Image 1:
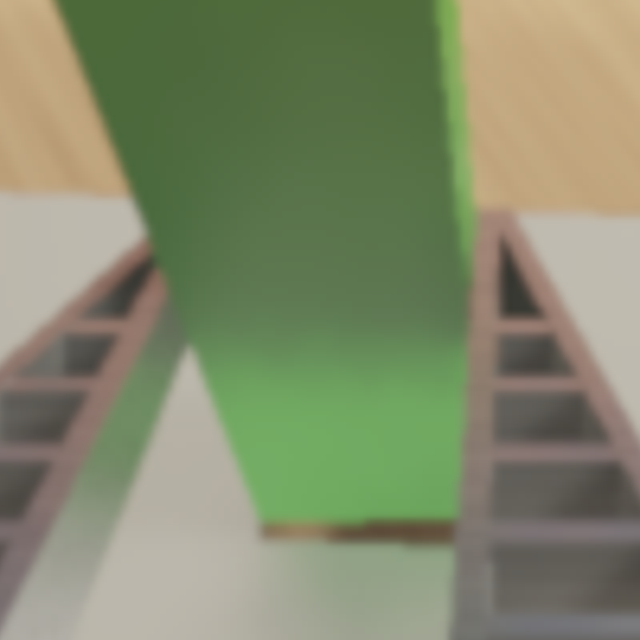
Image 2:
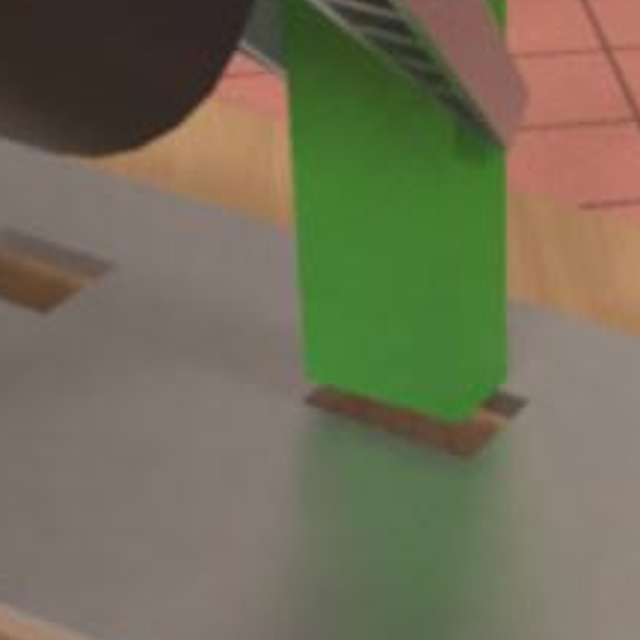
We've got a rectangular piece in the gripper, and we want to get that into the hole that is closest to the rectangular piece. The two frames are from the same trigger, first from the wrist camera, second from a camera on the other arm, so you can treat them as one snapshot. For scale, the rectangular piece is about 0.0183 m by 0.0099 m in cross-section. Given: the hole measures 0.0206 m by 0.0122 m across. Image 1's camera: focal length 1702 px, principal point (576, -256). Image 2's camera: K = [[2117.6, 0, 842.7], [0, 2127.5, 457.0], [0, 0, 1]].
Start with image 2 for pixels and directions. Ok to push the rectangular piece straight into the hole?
Not yet. Tilt the rectangular piece's back end 3° to the near side, pivoting on its leading end. Twist it 3° clockwise, as seen from its back end. Shift the rectangular piece 0.8 mm right. Then push it straight in.
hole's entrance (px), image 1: (392, 466)
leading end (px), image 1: (377, 456)
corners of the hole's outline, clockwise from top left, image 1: (279, 387), (520, 396), (512, 550), (257, 539)
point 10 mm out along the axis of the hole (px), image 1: (382, 428)
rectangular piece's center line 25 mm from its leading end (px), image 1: (349, 329)
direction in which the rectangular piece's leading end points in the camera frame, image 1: [-0.01, 0.67, 0.74]
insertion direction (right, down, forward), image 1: [-0.01, 0.63, 0.78]
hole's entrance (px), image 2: (416, 401)
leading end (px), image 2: (406, 378)
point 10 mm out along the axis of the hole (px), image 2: (411, 320)
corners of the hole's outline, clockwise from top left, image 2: (299, 402), (367, 346), (531, 400), (468, 460)
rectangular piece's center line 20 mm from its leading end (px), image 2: (401, 206)
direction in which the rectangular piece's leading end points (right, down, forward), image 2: [-0.08, 0.83, 0.54]
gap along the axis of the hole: 2.5 mm
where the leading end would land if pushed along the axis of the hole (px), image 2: (408, 398)
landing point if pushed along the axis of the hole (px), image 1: (380, 466)
